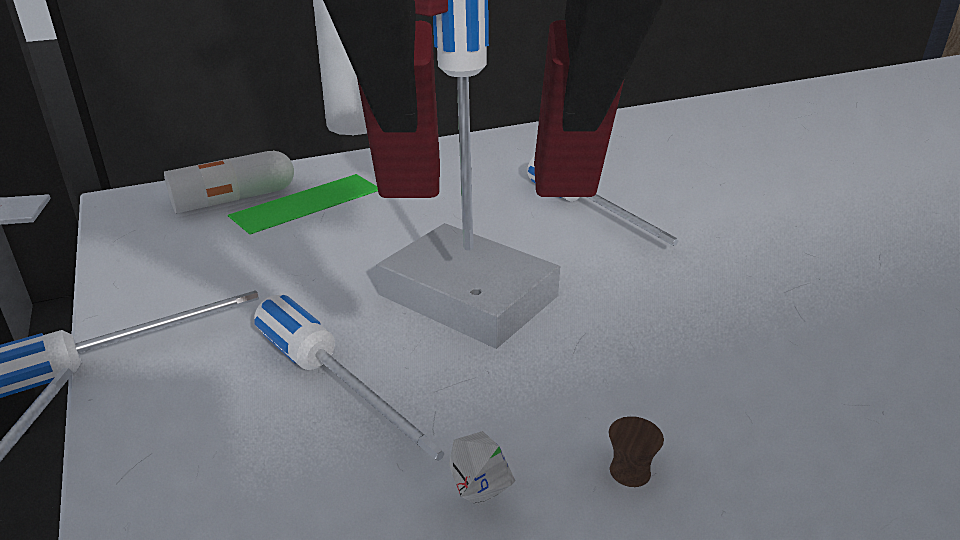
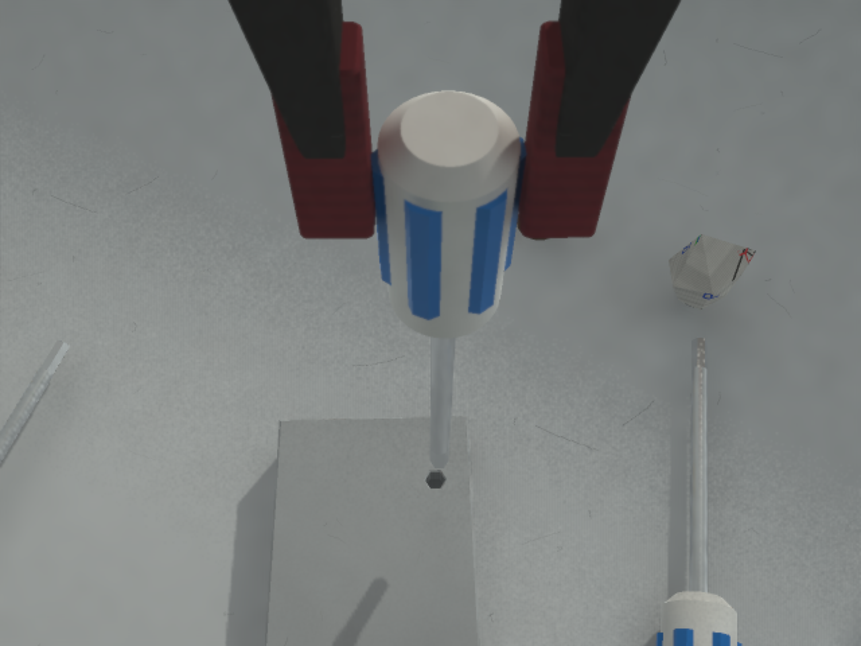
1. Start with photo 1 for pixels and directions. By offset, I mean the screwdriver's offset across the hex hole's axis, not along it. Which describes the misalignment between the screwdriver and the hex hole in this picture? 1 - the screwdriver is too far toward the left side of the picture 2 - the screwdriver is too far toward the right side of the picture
1

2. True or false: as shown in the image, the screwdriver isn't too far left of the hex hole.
False

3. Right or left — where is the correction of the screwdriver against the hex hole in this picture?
Right

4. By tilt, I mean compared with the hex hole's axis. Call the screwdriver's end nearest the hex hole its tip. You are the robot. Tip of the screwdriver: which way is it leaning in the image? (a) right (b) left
a

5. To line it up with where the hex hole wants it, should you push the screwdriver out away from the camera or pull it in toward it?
Pull in

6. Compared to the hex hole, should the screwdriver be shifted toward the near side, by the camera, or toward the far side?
Toward the near side, 1.5 mm.

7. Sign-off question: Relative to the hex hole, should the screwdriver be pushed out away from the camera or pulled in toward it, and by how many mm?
In toward the camera, 1.5 mm
